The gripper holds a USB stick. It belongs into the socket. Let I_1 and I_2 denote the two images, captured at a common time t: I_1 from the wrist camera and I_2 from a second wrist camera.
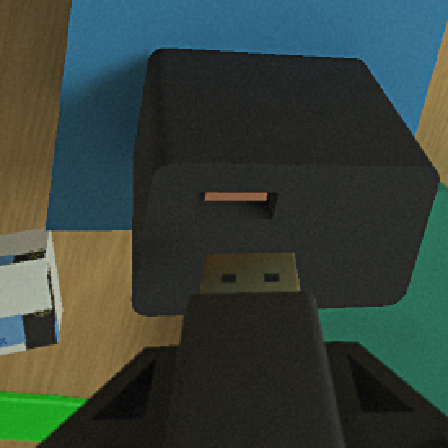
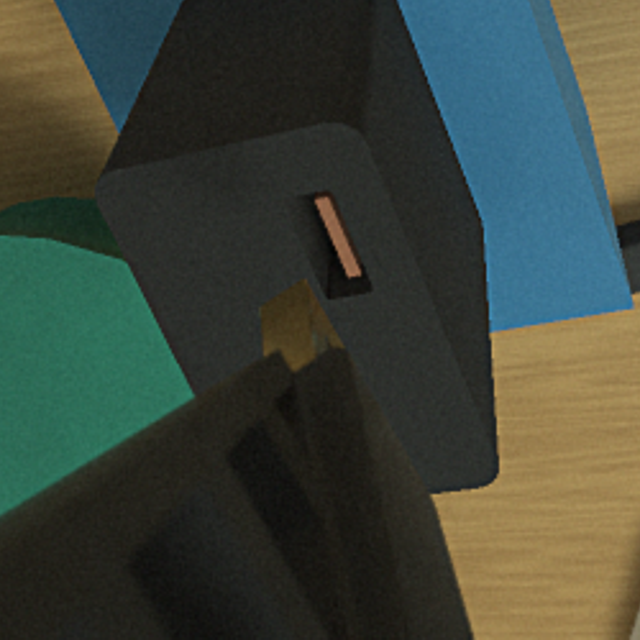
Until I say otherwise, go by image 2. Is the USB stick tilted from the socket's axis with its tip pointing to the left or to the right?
Left

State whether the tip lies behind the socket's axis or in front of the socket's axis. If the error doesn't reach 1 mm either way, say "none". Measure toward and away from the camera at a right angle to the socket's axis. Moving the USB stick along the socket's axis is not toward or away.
none

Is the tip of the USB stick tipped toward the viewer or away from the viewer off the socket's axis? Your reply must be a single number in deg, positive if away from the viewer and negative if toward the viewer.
+21

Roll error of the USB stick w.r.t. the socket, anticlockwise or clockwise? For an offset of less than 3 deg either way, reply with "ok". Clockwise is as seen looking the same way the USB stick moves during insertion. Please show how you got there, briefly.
Across its tip, its midline runs from [293, 366] to [339, 336]
Matched to the socket, that would run from [291, 362] to [340, 340]
So it's rolled about 9° anticlockwise
So: Anticlockwise

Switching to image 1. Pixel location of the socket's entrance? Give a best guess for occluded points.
[236, 205]

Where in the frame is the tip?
[249, 270]

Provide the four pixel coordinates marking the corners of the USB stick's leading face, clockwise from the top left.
[204, 253], [294, 251], [295, 287], [205, 289]

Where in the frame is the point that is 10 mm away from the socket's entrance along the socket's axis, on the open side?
[248, 266]

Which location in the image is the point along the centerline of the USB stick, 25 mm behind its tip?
[253, 436]

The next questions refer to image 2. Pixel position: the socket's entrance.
[328, 246]

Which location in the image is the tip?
[316, 351]

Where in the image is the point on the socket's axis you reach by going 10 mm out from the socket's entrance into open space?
[315, 343]

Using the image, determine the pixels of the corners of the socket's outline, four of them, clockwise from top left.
[281, 199], [331, 189], [375, 292], [326, 300]

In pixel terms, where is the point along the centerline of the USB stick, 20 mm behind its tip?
[350, 559]

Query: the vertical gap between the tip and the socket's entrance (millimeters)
10.7 mm

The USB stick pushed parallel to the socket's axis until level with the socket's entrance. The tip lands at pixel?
[330, 246]

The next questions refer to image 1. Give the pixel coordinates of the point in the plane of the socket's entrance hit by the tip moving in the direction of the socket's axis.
[236, 205]

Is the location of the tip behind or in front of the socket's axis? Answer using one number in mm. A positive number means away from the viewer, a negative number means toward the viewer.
-0.1

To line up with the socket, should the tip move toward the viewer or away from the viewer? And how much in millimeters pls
Away, 0.1 mm
